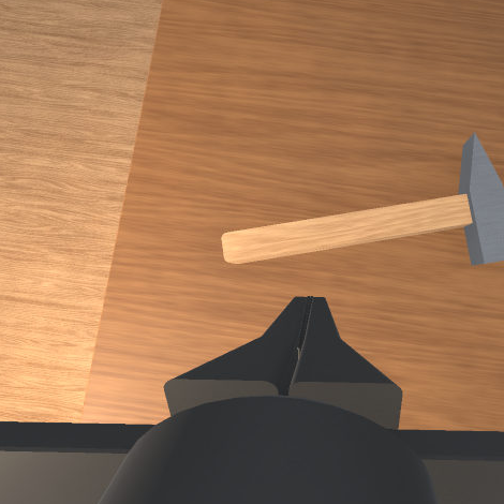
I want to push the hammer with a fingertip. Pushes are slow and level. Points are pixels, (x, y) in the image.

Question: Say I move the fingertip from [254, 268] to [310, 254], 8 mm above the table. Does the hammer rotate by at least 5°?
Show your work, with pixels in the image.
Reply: In the image, it goes mostly right.
The center of mass is at [468, 213].
The push's line passes through the center of mass.
Pushing right, through the center of mass, slides it with almost no turn.
Answer: No.
